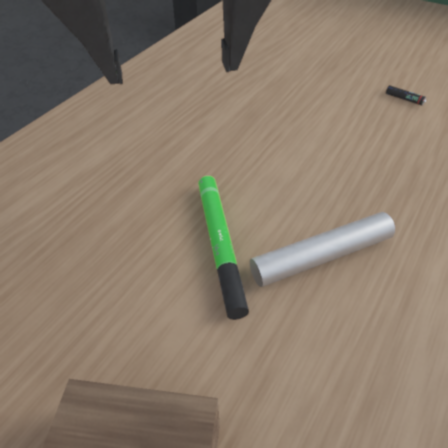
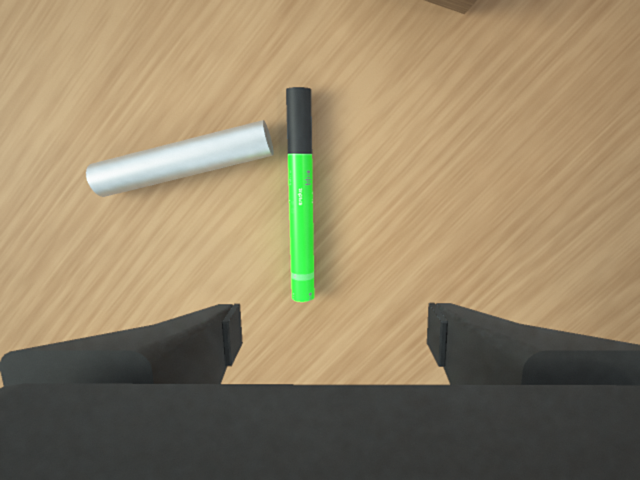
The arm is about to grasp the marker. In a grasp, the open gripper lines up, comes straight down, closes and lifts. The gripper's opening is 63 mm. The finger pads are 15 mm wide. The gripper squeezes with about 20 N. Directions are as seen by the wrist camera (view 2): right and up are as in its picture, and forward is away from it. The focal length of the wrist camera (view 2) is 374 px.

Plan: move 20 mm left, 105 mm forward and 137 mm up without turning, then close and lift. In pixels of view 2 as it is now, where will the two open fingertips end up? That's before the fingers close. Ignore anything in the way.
[244, 67] and [345, 64]

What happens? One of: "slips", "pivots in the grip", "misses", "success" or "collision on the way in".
misses

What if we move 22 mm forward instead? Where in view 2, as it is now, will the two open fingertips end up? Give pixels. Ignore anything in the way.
[253, 311] and [411, 310]

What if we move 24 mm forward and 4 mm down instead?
[254, 320] and [409, 320]
